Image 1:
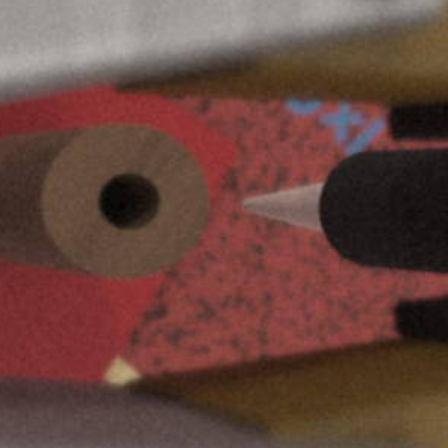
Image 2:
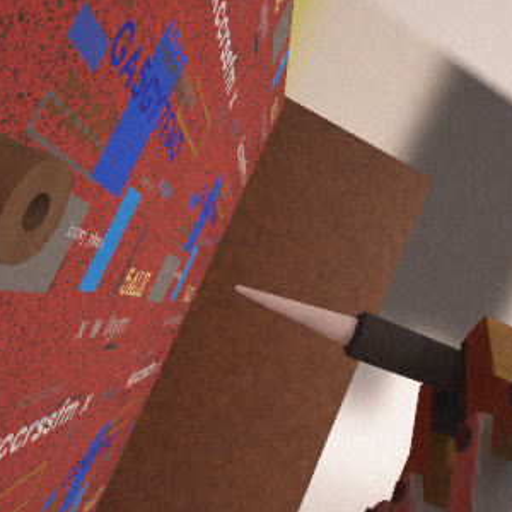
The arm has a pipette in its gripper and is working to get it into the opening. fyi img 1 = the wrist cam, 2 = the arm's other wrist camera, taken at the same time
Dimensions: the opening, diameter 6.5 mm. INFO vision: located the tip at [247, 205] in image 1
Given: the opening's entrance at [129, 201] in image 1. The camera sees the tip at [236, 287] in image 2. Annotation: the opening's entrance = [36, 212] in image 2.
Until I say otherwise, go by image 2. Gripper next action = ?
It's lined up and straight, so guide it straight in.
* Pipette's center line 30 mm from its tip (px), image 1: [429, 210]
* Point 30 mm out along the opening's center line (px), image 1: [251, 204]
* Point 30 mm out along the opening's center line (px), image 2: [244, 292]
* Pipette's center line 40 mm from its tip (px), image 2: [436, 364]
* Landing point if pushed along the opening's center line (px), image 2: [38, 211]
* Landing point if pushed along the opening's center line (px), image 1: [132, 202]
